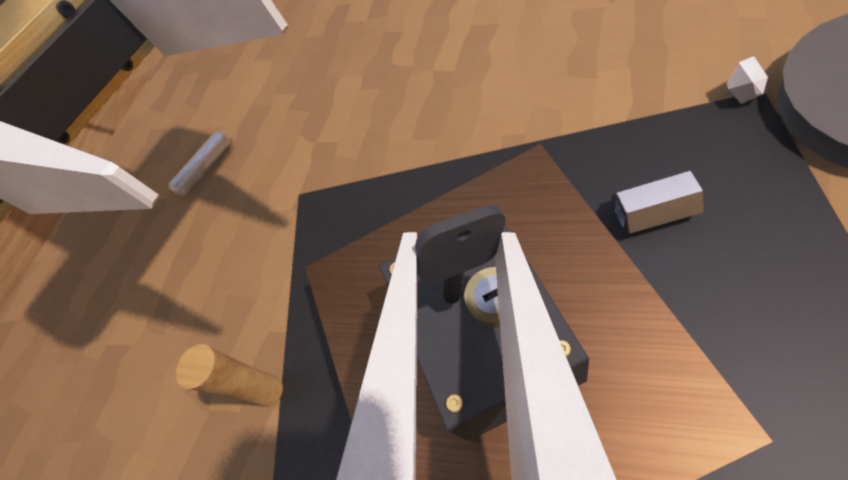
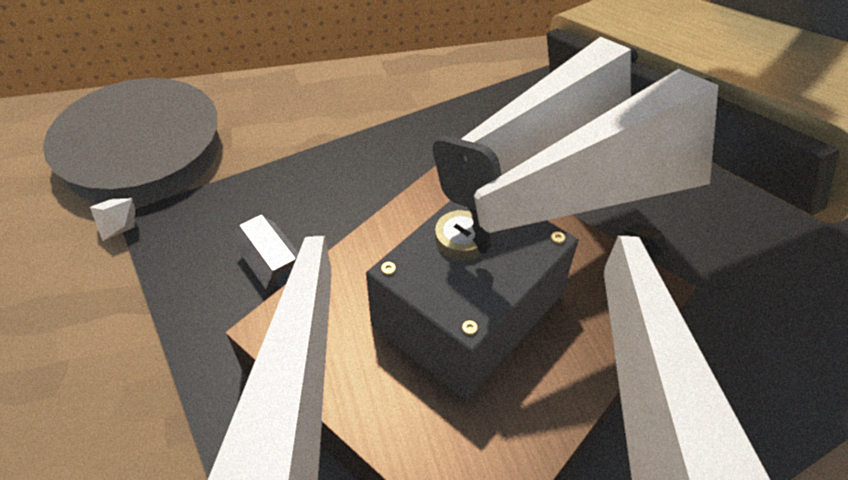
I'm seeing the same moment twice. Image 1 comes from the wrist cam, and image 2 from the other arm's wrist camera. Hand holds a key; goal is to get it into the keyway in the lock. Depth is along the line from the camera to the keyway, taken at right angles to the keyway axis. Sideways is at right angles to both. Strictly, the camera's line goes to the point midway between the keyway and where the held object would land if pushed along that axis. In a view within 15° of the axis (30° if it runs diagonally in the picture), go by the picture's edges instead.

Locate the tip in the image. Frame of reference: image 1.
[453, 300]
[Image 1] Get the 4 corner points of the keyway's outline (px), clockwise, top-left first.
[481, 295], [501, 285], [505, 292], [485, 302]
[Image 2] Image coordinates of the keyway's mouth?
[462, 230]
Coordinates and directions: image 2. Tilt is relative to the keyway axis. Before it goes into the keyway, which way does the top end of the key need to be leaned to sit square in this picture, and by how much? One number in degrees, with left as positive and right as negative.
-14°
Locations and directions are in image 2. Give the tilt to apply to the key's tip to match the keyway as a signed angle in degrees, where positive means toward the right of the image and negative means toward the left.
-14°
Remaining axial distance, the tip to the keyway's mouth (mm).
1 mm
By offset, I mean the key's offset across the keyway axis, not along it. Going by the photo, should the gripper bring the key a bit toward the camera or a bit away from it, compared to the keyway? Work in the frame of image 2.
A bit away from the camera, 10 mm.
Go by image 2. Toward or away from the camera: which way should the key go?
Away from the camera
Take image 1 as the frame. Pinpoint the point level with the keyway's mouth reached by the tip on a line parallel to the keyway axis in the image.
[454, 302]
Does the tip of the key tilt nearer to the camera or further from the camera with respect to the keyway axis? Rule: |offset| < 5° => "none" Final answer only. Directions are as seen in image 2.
Nearer
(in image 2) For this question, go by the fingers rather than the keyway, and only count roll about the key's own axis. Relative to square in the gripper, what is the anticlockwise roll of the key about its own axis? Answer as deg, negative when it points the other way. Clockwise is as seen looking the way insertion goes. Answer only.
24
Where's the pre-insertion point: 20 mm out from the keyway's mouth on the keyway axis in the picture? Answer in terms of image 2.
[465, 189]
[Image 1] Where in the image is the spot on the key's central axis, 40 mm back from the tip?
[461, 224]
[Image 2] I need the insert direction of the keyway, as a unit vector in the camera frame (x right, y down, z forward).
[-0.01, 0.64, 0.77]
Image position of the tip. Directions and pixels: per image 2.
[483, 251]
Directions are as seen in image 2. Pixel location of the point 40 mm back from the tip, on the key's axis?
[463, 148]
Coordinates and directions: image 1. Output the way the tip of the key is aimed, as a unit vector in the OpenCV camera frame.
[0.00, 0.57, 0.82]
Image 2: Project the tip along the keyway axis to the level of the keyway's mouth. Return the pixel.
[482, 254]
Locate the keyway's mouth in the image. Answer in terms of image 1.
[493, 294]
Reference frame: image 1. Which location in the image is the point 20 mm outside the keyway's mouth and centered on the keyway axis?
[482, 267]
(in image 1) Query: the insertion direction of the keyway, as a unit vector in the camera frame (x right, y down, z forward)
[0.27, 0.46, 0.84]
